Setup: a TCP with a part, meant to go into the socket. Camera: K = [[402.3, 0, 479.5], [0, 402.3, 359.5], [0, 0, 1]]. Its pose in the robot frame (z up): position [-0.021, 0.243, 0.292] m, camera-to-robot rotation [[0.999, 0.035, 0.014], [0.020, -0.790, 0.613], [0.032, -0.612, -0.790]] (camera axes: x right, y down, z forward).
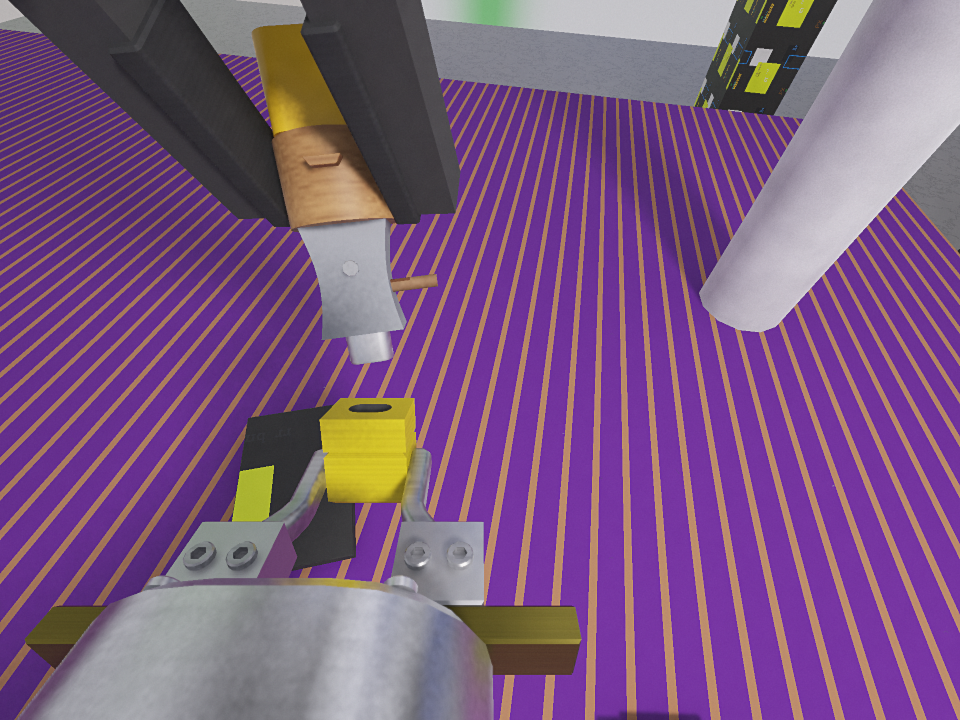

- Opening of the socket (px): [370, 408]
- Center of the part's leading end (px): [372, 360]
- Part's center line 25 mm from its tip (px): [353, 259]
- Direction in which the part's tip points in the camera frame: [0.11, 0.96, 0.25]
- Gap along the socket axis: 12.7 mm
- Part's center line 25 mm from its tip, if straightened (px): [365, 258]
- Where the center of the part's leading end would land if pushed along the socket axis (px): [375, 406]
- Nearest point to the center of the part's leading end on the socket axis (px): [367, 360]

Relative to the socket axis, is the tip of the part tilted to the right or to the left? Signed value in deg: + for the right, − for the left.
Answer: 6

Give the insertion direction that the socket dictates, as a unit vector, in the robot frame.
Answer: [0.04, -0.62, -0.79]

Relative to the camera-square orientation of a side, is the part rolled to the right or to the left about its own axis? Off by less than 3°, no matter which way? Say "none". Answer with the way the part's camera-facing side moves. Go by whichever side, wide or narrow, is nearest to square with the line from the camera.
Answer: Left

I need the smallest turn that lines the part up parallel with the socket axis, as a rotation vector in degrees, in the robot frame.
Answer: [0, 5, -4]

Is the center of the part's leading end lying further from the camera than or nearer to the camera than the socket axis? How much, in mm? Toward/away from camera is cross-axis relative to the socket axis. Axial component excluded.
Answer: 0.4 mm further

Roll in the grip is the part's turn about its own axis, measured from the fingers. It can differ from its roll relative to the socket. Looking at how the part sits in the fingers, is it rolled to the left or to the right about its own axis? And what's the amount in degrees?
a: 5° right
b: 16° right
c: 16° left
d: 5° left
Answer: b

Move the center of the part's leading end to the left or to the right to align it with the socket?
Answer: Left

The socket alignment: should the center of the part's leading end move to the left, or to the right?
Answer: Left
